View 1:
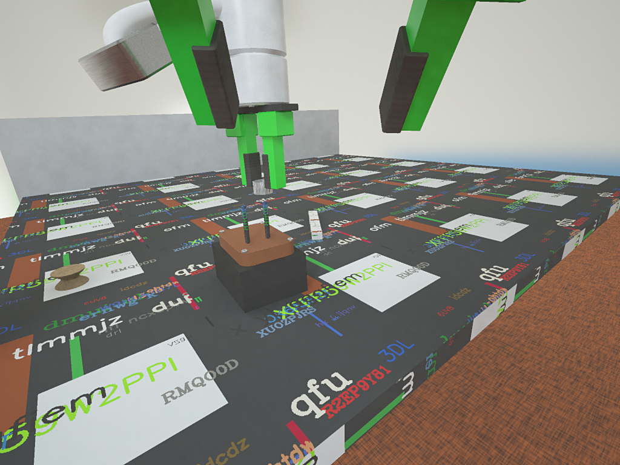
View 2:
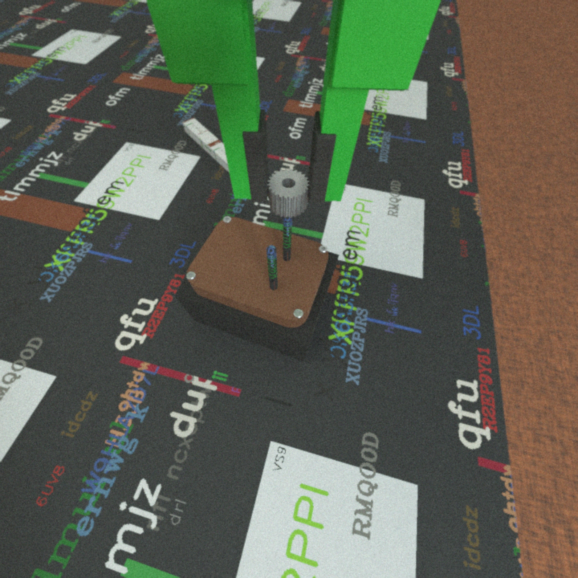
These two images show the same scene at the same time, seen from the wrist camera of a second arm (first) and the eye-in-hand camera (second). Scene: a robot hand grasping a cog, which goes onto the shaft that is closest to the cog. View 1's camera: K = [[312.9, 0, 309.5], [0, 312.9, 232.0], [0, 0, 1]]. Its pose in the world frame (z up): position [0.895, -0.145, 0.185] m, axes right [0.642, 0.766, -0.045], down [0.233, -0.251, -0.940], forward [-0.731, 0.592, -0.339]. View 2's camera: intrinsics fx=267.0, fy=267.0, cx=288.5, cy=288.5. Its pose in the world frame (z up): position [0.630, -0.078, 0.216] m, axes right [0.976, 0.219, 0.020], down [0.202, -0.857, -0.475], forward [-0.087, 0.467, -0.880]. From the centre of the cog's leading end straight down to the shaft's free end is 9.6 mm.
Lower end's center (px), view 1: x=263, y=192
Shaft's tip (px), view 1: x=264, y=201
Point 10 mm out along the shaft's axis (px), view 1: x=263, y=192
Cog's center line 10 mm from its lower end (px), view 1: x=262, y=183
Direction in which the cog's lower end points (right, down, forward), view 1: [0.05, 0.94, 0.34]
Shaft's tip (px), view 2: x=287, y=215
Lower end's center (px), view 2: x=288, y=203
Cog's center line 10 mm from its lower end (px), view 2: x=288, y=187
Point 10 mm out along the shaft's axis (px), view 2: x=288, y=202
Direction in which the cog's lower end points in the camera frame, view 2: [-0.02, 0.48, 0.88]
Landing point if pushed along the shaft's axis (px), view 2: x=287, y=216
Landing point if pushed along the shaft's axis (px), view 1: x=264, y=201
